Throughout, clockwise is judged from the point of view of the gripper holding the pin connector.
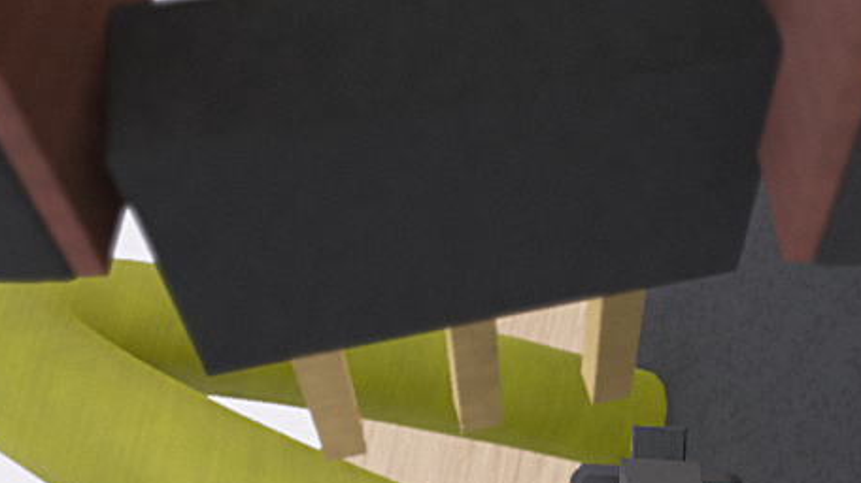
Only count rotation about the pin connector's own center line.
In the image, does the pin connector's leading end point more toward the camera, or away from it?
Away
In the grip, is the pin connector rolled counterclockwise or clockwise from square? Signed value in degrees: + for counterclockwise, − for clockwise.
+12.6
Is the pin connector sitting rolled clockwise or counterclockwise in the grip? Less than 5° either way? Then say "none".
Counterclockwise
